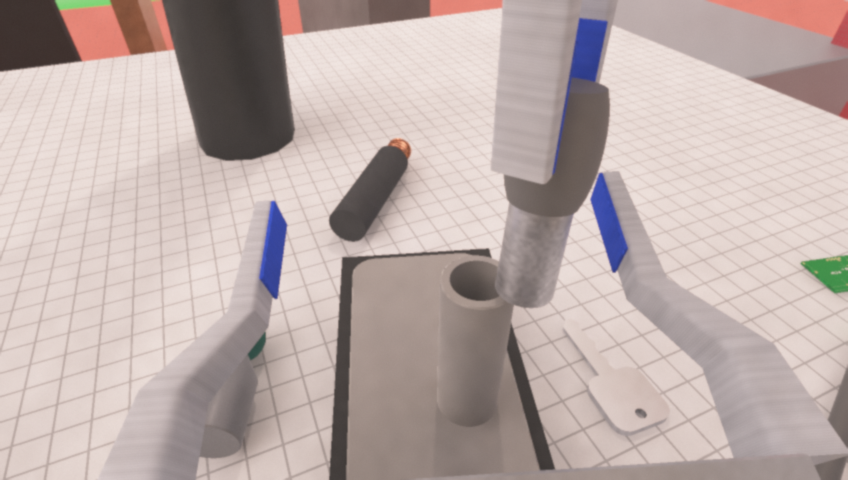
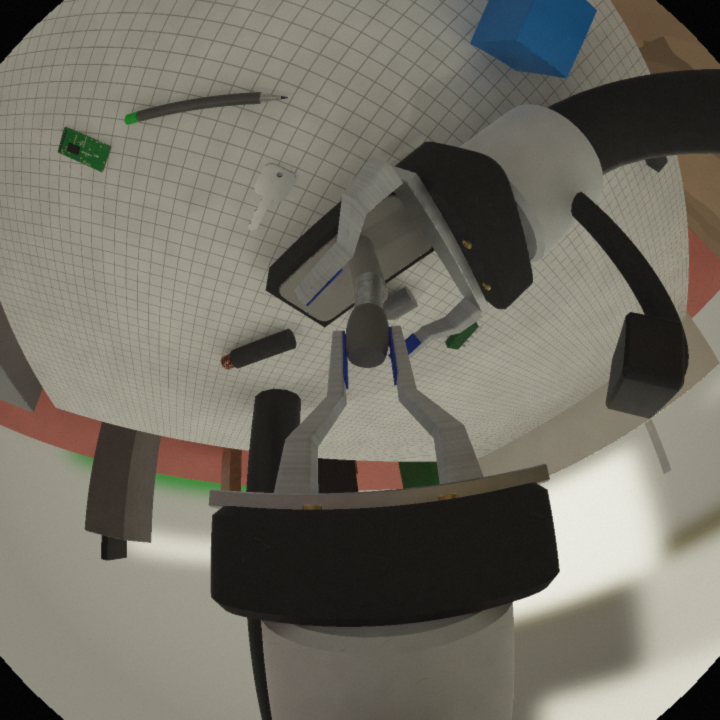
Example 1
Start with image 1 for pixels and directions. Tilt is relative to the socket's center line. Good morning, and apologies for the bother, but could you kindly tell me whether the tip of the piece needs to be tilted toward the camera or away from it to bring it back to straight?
Away
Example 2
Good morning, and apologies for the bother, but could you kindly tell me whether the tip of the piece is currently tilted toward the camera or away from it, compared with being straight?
Toward
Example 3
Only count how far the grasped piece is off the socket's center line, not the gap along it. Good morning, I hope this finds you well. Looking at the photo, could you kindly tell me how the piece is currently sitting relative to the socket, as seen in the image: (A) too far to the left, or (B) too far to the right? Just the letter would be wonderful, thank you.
B
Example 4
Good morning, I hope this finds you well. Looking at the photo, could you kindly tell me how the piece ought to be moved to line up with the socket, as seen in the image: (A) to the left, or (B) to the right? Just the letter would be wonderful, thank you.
A
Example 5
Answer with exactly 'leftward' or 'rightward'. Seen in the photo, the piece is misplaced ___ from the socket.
rightward
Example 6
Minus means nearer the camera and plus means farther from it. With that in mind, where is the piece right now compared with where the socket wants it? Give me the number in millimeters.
-2.8 mm
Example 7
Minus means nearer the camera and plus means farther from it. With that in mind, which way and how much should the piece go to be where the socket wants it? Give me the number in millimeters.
+2.8 mm
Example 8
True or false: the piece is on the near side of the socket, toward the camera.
True
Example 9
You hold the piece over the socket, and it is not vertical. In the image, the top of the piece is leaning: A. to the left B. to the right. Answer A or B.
B
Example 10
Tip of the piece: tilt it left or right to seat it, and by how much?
Right by 2°
